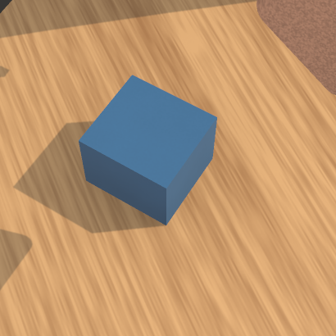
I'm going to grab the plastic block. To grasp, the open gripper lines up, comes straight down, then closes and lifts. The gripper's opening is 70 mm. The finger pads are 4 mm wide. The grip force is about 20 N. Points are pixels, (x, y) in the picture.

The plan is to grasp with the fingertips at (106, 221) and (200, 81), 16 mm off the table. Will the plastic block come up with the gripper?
Yes.
